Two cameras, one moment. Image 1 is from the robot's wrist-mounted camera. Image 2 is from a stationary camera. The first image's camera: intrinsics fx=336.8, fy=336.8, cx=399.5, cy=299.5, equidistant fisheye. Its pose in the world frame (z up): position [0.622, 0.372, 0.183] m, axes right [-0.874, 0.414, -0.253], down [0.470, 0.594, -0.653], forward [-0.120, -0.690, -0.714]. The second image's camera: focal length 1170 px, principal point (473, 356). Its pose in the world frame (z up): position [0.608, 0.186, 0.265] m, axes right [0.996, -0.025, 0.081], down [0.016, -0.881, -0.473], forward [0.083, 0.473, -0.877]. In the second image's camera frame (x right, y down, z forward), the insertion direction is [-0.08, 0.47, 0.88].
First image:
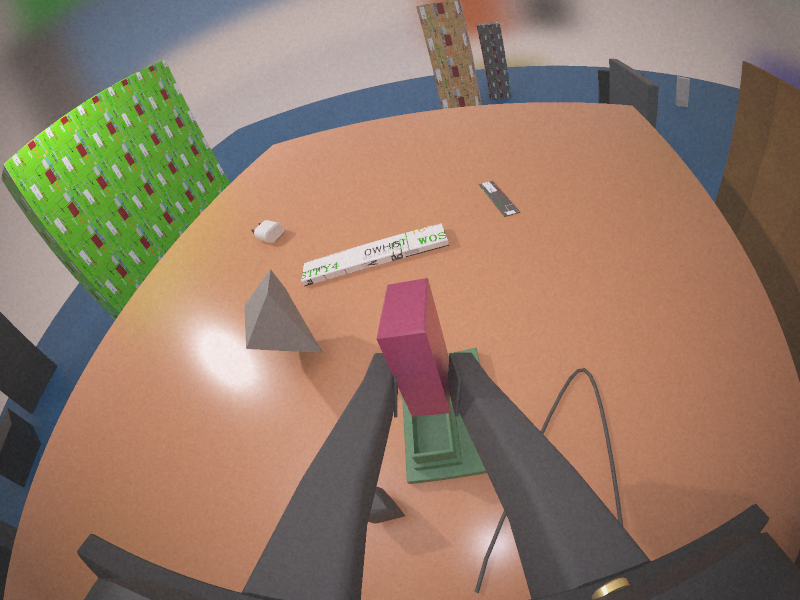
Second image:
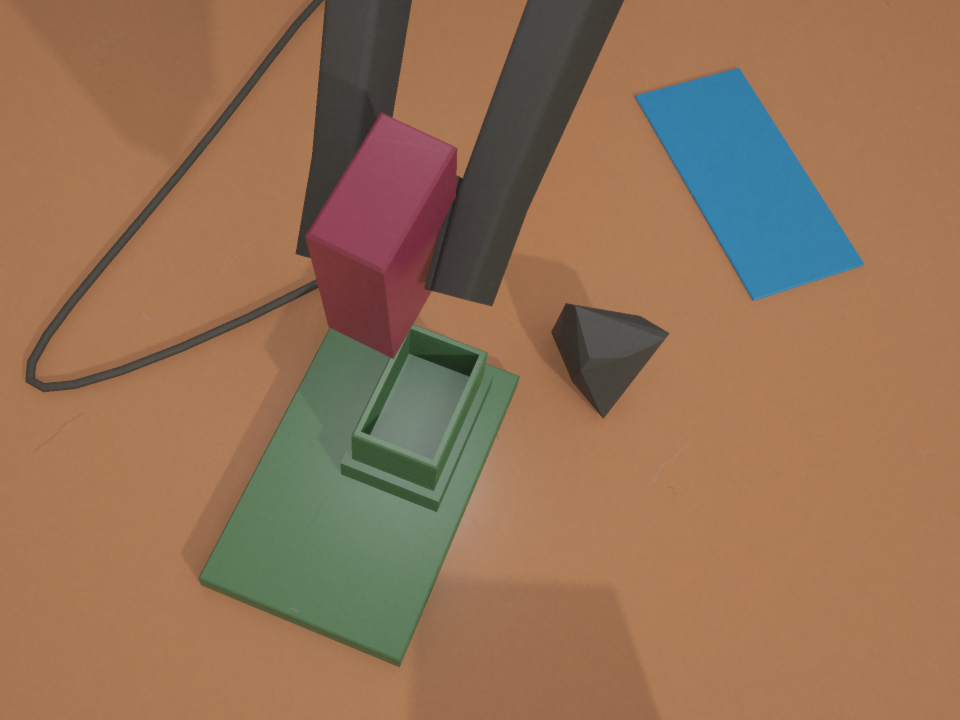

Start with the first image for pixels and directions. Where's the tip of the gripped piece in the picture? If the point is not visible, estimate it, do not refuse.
(432, 388)
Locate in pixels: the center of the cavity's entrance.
(429, 424)
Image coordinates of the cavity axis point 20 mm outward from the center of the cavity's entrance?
(421, 409)
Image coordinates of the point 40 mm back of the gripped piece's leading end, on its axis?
(406, 313)
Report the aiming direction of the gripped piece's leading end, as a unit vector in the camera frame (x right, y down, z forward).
[0.27, 0.77, 0.59]
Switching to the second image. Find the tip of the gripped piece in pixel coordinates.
(392, 289)
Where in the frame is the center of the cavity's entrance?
(421, 392)
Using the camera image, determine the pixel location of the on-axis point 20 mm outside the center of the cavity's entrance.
(425, 350)
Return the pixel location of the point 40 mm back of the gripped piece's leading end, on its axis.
(383, 199)
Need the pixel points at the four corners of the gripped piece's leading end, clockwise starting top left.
(392, 226), (450, 253), (392, 356), (333, 326)
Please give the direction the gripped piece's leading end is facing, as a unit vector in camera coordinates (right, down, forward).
[-0.03, 0.33, 0.95]
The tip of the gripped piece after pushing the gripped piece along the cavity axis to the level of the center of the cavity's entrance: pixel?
(389, 378)
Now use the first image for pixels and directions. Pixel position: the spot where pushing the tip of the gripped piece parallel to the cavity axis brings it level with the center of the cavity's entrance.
(445, 422)
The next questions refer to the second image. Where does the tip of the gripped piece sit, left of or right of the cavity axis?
left
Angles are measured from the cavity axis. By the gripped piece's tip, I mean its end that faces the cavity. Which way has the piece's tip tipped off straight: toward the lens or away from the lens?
Away from the lens, by 9°.
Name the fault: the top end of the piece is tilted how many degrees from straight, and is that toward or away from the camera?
9 degrees toward the camera
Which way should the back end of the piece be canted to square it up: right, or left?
It should be canted right.
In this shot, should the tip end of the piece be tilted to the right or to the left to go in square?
It should be tilted to the left.
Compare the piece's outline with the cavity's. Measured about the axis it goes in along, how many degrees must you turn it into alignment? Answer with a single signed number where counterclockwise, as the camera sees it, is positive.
+5 degrees
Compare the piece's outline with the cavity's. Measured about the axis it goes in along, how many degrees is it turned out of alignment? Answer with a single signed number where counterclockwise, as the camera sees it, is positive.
-5 degrees
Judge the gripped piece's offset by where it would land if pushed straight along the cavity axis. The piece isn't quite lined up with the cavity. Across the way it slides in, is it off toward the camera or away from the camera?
away
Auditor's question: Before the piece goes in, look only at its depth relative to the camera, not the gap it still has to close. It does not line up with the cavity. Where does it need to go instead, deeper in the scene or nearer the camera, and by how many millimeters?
Nearer the camera, 3 mm
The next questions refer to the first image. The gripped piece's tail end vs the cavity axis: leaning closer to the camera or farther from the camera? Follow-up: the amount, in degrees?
farther, 10°
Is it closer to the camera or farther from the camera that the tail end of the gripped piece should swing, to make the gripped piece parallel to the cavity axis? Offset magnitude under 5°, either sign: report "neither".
closer
